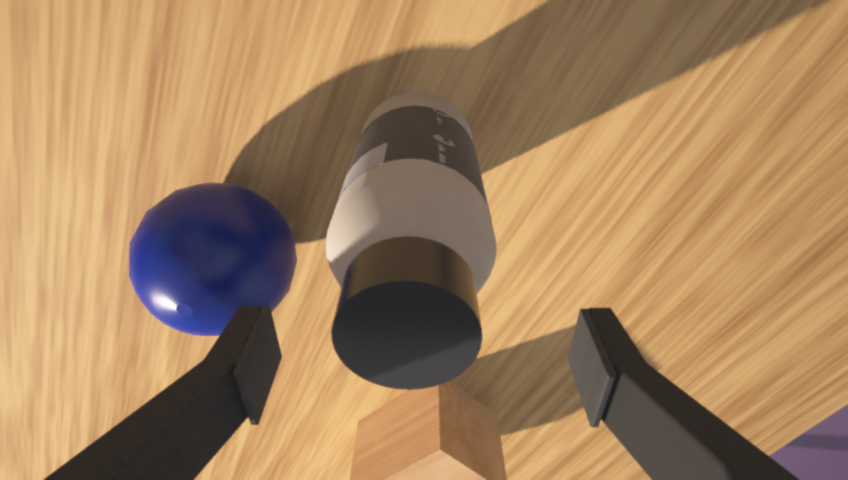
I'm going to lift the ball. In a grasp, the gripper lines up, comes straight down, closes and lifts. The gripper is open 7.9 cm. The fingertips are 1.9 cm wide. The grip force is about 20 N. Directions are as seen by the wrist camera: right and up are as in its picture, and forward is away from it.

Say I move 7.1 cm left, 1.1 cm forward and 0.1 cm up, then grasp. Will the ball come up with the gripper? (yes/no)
no

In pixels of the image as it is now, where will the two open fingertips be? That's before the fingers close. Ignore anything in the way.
(45, 322) and (317, 324)

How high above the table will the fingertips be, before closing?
5.6 cm

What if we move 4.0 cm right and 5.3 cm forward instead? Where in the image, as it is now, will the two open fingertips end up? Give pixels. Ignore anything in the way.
(426, 304) and (633, 305)

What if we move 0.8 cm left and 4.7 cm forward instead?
(295, 306) and (509, 307)

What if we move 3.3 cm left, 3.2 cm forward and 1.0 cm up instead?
(208, 282) and (443, 283)

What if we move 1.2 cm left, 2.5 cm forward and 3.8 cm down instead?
(264, 434) and (509, 436)

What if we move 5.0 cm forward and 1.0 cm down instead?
(319, 332) and (529, 333)

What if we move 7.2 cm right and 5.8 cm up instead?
(544, 115) and (841, 117)
